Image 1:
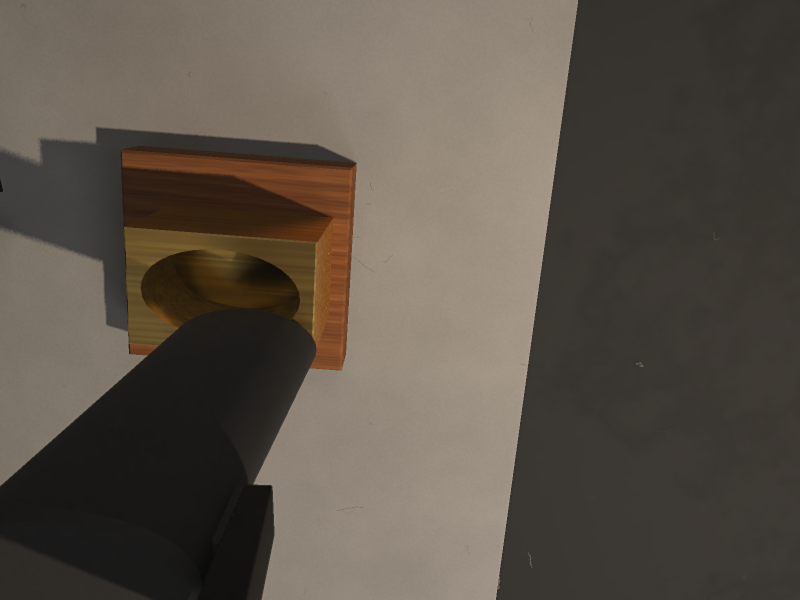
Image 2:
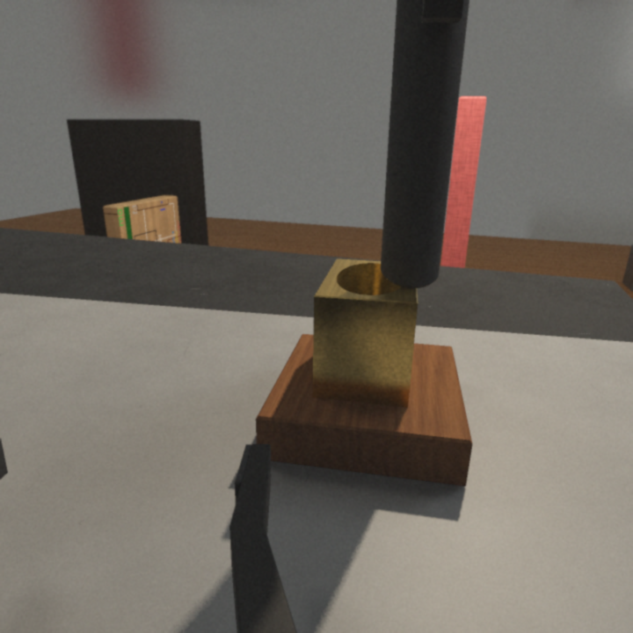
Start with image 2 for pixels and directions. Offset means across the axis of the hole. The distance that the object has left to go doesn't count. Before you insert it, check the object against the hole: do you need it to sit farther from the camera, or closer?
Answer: Closer

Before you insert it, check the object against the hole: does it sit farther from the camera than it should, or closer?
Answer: Farther

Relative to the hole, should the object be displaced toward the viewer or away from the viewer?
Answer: Toward the viewer

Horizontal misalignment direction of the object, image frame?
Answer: right

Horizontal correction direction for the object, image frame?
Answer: left

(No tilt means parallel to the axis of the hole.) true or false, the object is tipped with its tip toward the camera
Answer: false

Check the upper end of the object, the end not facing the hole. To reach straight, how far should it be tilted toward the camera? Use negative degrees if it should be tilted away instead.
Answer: -2.2°
